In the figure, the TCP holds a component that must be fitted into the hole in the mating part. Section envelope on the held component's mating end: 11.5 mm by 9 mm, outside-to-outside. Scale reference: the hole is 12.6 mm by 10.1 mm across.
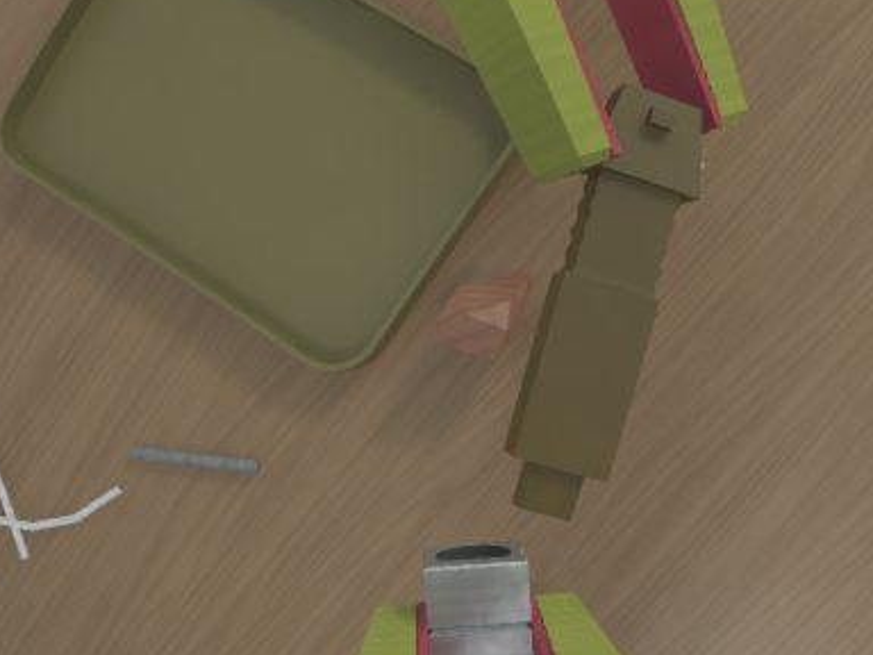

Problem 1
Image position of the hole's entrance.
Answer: (473, 553)
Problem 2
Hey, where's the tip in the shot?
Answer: (541, 511)
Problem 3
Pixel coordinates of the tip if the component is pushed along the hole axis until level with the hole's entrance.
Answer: (541, 522)
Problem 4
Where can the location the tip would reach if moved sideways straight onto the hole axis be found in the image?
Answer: (472, 541)
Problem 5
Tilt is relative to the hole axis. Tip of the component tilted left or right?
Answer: Left
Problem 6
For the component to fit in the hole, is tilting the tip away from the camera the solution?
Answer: Yes
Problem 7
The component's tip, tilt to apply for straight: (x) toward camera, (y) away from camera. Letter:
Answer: y
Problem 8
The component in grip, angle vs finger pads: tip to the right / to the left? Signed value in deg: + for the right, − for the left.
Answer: -34
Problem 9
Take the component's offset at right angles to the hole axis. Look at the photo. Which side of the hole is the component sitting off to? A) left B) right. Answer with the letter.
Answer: B
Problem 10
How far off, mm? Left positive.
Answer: -12.2 mm
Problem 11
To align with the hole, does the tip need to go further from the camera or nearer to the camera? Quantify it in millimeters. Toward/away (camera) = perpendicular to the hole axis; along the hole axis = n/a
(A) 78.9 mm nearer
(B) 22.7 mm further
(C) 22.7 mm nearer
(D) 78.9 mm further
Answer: C
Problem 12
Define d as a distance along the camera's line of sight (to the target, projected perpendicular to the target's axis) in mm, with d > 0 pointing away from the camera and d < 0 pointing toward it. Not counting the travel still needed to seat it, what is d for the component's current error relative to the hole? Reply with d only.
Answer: 22.7
